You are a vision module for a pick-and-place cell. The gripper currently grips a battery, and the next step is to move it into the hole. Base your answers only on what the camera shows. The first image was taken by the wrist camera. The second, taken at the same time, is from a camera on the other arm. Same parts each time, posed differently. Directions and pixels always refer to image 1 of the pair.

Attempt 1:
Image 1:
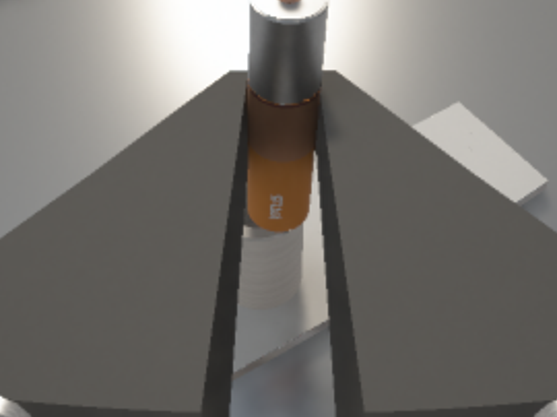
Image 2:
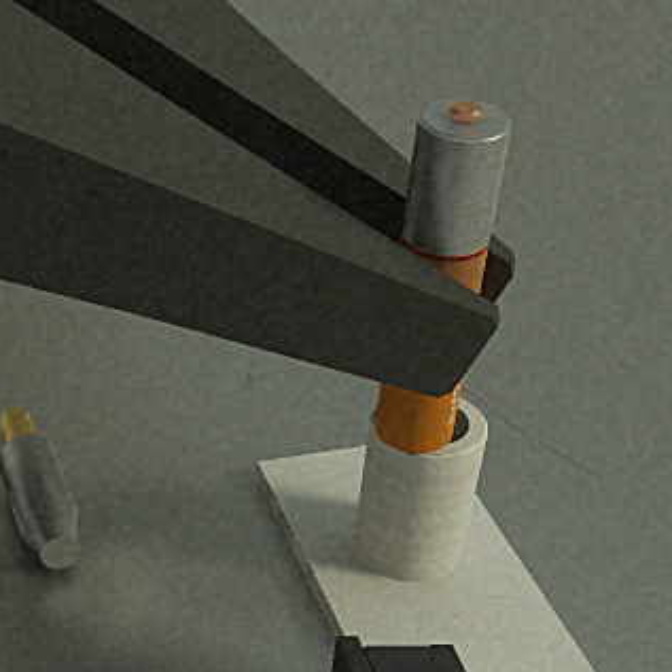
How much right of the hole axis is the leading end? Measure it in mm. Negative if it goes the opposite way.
3.5
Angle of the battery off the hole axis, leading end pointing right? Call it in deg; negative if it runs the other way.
-2
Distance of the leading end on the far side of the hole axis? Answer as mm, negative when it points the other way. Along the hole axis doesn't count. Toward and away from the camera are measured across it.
-1.7
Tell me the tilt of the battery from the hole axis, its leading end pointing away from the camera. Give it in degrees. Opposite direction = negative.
0
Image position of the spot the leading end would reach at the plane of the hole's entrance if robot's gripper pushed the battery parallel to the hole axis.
(278,209)
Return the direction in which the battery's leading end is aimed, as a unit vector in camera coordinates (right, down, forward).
[-0.03, 0.73, 0.68]
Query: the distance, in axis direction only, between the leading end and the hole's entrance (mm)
0.3 mm

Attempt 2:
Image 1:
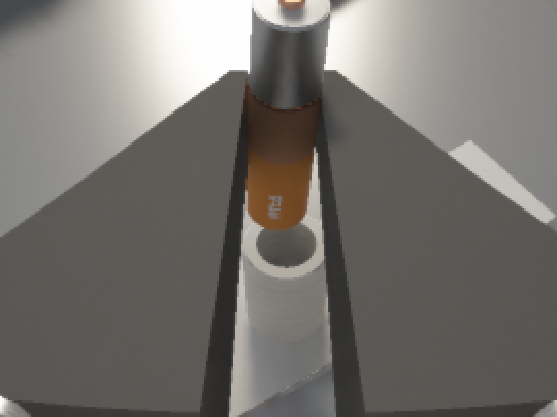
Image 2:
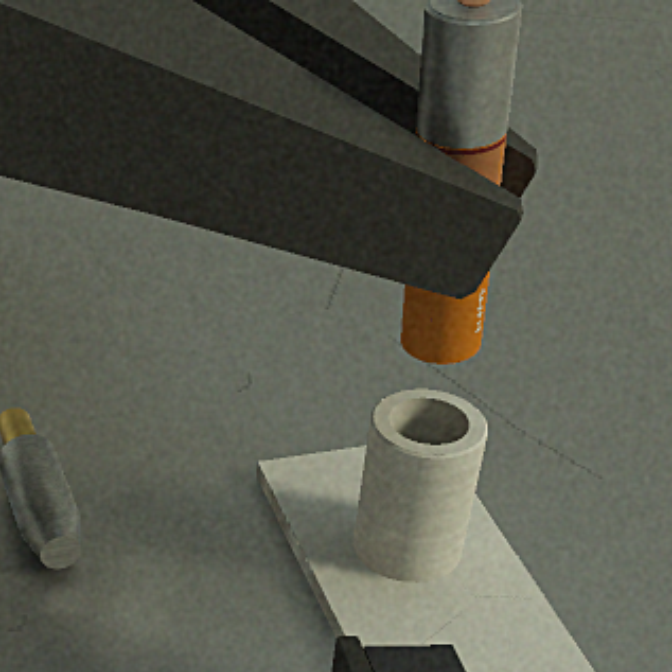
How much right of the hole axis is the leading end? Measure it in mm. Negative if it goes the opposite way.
-1.7
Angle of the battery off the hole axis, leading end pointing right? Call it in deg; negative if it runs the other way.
-3
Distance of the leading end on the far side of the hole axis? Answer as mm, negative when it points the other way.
-0.5
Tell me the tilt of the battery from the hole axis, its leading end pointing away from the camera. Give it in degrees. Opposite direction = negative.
4
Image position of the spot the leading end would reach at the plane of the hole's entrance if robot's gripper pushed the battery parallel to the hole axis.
(277,245)
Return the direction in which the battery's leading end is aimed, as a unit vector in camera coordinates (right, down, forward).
[-0.05, 0.71, 0.70]
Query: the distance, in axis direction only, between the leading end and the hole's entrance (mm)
11.2 mm

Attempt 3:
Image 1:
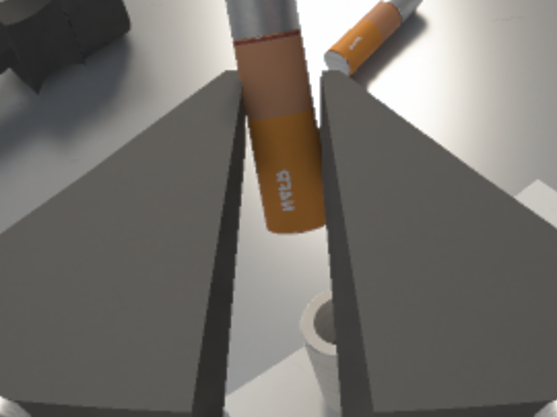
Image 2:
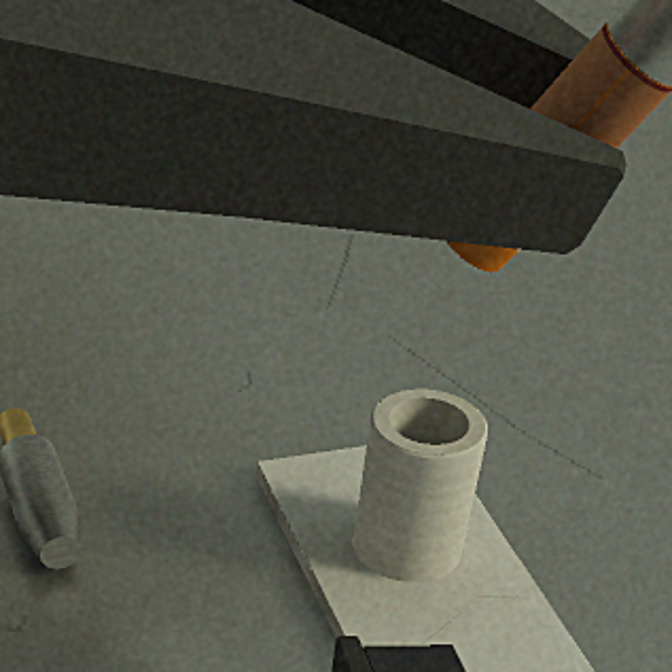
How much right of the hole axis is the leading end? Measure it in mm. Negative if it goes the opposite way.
-2.7
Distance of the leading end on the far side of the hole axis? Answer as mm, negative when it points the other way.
1.3
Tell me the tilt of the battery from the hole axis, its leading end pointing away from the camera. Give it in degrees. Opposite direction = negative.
-30
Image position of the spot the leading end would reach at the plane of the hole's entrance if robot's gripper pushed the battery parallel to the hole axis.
(327,318)
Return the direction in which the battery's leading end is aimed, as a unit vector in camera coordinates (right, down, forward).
[0.17, 0.98, 0.10]
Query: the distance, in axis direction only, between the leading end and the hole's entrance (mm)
25.4 mm

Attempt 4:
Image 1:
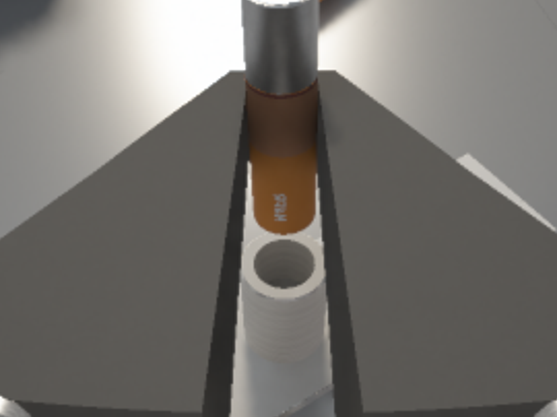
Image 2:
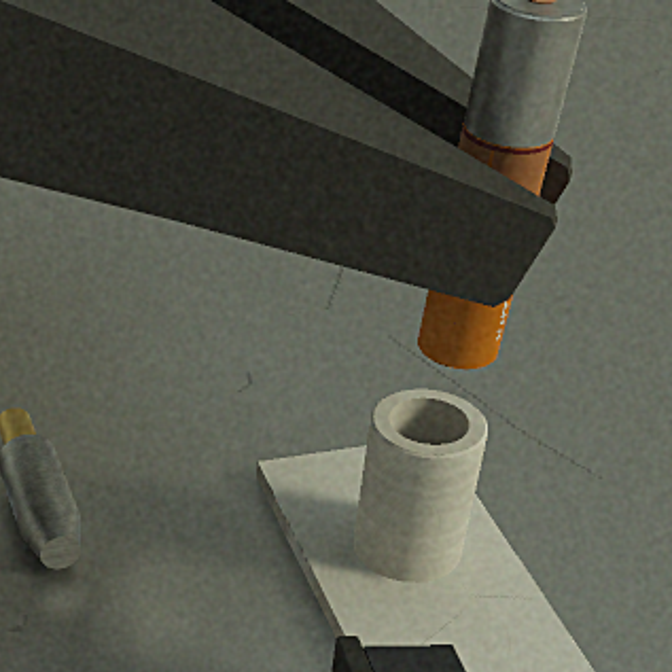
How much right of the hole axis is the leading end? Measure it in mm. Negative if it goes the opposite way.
0.0
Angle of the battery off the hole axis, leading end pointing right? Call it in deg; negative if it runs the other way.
1
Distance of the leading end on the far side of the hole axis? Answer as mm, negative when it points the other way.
1.9
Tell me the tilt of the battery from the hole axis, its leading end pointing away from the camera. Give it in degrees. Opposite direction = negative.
-2
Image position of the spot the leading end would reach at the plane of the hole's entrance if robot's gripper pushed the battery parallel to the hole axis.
(284,255)
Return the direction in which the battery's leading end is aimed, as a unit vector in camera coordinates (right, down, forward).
[0.02, 0.79, 0.62]
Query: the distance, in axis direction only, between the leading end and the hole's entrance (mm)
11.9 mm

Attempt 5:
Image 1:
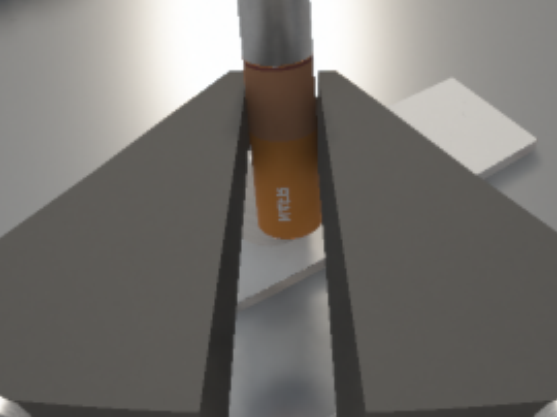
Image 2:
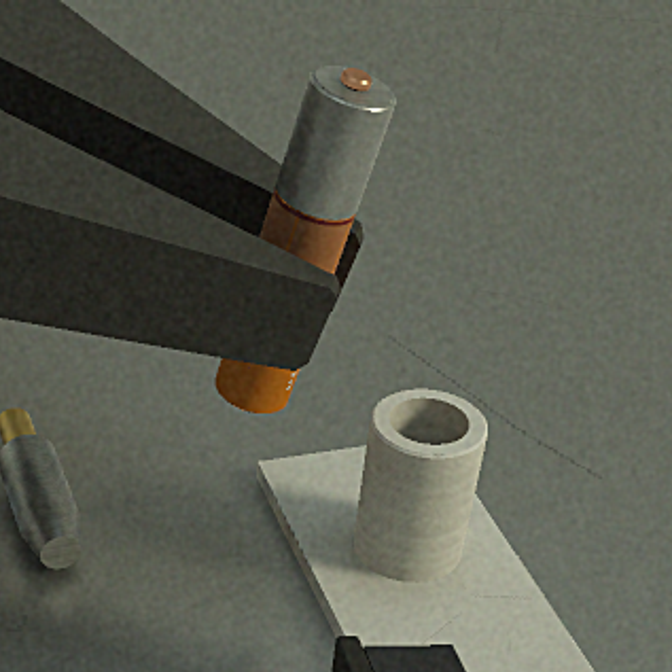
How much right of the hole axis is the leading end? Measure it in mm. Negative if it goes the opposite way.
3.7
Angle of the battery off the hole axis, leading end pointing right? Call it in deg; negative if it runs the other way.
2
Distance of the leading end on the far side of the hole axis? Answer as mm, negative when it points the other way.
-24.5
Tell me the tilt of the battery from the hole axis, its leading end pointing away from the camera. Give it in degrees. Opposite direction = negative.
-12
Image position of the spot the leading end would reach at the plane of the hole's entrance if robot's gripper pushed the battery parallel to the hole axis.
(290,230)
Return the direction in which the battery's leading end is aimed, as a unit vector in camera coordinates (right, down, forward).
[0.07, 0.91, 0.41]
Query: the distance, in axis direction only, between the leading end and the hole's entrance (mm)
1.9 mm
